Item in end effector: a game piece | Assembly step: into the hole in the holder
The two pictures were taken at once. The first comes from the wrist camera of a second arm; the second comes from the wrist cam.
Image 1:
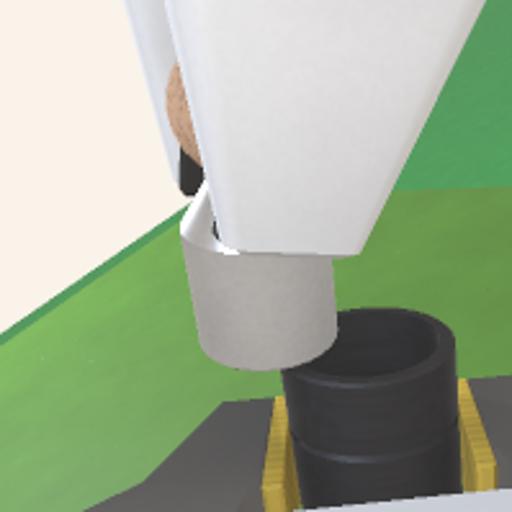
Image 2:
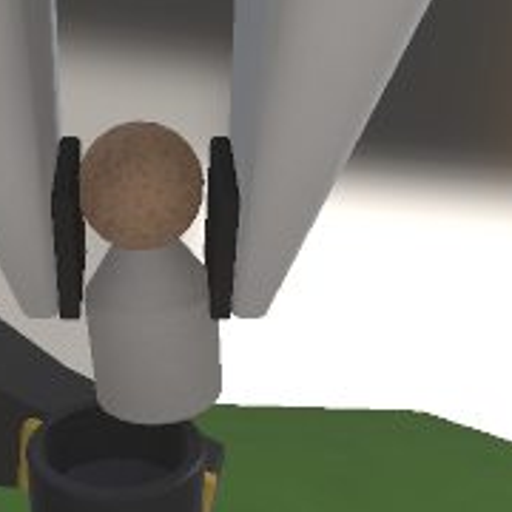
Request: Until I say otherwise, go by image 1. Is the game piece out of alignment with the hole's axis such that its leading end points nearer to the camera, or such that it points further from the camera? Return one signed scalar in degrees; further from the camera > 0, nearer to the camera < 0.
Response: 4.8

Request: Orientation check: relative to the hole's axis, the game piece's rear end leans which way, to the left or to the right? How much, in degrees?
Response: Right, 1.7°

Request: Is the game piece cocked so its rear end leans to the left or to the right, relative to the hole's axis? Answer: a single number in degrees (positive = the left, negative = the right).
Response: -1.7

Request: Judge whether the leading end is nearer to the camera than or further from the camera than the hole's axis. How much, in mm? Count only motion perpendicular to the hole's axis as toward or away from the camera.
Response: Further, 2.5 mm

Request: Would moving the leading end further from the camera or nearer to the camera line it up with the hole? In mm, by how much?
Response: Nearer, 2.5 mm
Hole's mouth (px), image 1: x=367, y=342
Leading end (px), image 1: x=270, y=337
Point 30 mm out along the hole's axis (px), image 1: x=340, y=77
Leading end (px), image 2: x=159, y=392
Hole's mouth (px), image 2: x=115, y=442
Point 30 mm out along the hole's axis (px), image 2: x=111, y=194
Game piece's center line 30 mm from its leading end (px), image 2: x=138, y=161
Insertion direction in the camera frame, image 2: [0.00, 0.89, 0.46]
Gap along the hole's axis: 0.8 mm
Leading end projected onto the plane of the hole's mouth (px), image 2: x=159, y=397
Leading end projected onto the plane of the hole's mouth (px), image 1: x=271, y=343
